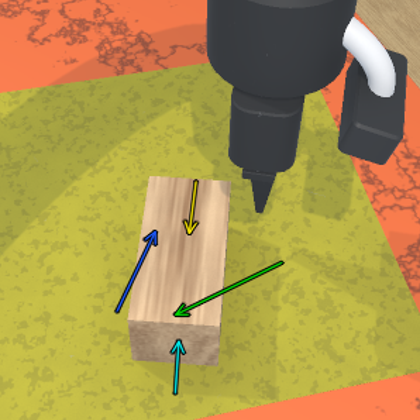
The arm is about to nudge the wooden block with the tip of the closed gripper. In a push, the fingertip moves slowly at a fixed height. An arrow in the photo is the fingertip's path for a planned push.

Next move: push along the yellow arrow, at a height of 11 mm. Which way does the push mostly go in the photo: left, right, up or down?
down

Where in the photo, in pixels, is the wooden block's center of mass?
[182, 268]

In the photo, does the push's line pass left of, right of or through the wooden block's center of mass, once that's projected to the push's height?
Through it

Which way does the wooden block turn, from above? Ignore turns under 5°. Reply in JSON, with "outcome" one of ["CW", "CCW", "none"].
{"outcome": "none"}
